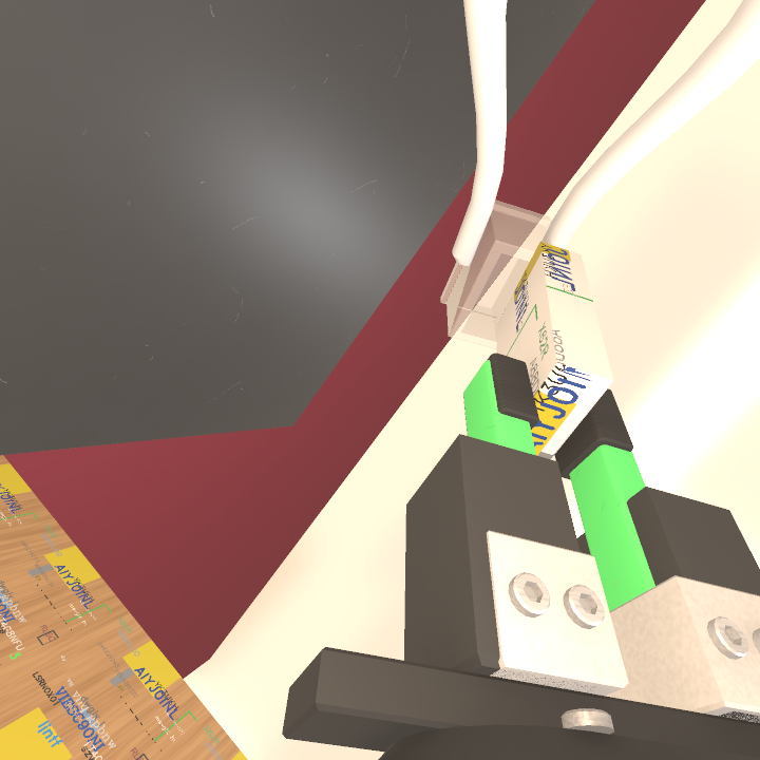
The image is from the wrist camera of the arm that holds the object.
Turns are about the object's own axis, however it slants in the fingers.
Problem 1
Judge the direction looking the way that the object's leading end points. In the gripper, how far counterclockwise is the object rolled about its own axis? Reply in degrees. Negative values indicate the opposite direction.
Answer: 6
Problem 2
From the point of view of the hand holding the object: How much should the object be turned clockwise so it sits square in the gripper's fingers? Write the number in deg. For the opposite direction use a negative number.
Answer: 6
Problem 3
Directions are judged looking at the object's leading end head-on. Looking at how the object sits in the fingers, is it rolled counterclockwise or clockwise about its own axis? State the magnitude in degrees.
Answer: 6° clockwise
